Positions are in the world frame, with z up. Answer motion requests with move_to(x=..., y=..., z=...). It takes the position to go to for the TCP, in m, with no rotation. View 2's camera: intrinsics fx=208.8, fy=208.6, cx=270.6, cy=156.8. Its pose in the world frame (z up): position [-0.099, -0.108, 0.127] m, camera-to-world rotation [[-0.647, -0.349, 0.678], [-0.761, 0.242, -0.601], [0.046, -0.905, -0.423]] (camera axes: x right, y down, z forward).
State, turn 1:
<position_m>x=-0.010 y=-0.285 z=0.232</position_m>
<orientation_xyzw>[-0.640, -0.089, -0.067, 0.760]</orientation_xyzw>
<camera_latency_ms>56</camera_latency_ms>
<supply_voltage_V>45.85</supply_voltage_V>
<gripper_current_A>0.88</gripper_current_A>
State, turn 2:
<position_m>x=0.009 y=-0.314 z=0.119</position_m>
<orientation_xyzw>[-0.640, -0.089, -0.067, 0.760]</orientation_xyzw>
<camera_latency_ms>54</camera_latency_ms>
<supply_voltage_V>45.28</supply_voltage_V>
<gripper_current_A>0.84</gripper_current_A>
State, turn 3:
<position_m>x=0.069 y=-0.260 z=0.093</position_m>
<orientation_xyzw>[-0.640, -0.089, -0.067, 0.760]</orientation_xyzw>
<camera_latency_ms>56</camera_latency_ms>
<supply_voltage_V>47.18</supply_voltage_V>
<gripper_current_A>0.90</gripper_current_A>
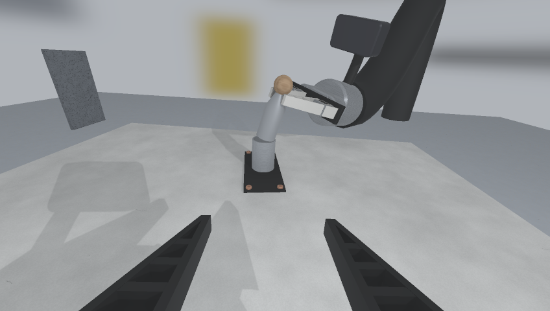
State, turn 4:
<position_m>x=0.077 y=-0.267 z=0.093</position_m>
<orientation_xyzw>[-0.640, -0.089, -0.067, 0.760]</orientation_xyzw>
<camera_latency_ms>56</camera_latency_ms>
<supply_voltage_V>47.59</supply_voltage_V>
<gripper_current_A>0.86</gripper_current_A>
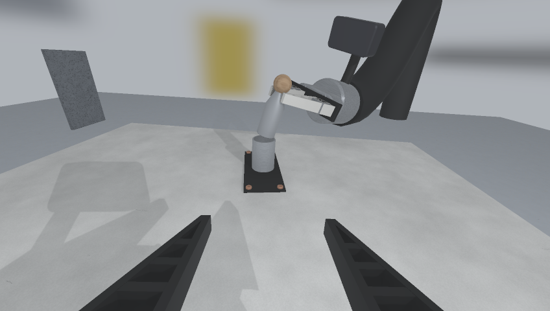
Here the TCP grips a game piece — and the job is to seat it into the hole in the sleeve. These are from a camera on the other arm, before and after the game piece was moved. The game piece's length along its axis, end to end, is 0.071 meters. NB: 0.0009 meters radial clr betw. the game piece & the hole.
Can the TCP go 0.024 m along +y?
move_to(x=0.077, y=-0.243, z=0.093)
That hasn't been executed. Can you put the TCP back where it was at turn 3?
move_to(x=0.069, y=-0.260, z=0.093)
